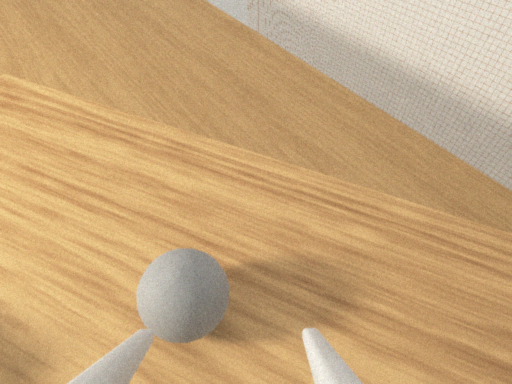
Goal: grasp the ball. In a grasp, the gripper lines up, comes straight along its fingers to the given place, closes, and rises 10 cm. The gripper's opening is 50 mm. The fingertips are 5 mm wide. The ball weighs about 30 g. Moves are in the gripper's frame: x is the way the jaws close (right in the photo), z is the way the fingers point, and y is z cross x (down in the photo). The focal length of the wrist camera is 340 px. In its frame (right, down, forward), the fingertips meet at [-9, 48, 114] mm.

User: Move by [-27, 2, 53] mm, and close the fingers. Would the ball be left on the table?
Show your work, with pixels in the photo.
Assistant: Open fingertips: [131, 293] and [232, 293]
Their height above the table: 28 mm
Way in: clear.
The fingers overlap it by 17 mm from their tips.
Width at the pads: 43 mm
Once gripped, the pads press on it about 10° from head-on.
Weight: about 30 g
Center of mass: [184, 293]
The pads can hold that.
Answer: No.

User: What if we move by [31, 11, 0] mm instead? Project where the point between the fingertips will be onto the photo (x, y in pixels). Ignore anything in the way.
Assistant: [321, 365]

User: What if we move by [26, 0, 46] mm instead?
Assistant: [292, 292]

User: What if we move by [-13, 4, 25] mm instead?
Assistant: [202, 317]

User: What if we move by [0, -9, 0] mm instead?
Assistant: [228, 308]
